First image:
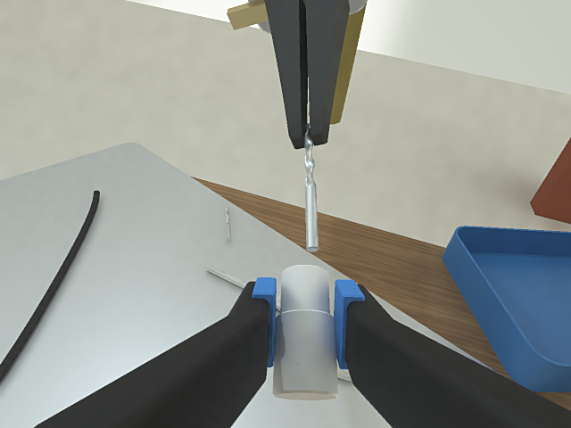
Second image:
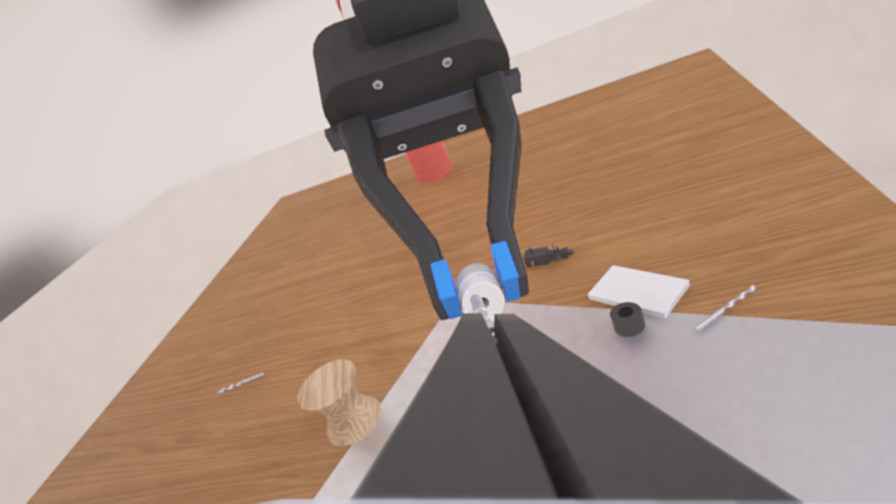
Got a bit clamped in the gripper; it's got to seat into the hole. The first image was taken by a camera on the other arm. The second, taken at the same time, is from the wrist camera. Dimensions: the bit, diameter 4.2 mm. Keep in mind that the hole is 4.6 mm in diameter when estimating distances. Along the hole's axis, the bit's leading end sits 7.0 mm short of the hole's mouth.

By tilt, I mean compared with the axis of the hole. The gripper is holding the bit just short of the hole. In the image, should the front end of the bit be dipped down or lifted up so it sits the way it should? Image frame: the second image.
up
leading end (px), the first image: [312, 250]
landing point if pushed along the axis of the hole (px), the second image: [474, 295]
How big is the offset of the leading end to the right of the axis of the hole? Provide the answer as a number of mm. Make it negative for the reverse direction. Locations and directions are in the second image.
-3.5
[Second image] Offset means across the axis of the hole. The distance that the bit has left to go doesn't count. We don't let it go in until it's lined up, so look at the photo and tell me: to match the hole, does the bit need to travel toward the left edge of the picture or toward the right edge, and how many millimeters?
Toward the right edge, 3.5 mm
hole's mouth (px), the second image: [483, 303]
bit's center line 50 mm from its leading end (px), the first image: [308, 136]
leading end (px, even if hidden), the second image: [475, 299]
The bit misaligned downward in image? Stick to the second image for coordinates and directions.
No
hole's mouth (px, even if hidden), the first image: [304, 273]
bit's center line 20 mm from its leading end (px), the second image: [479, 310]
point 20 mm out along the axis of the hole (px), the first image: [304, 222]
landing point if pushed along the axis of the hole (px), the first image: [312, 269]
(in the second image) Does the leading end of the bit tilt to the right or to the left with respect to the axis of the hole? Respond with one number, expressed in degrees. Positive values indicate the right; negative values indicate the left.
-1
